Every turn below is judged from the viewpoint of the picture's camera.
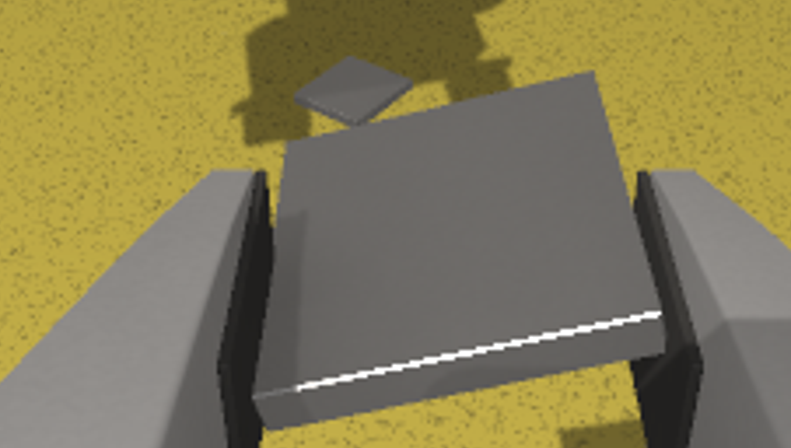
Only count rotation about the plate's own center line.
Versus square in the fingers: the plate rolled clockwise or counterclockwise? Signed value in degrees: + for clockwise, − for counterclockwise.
-15
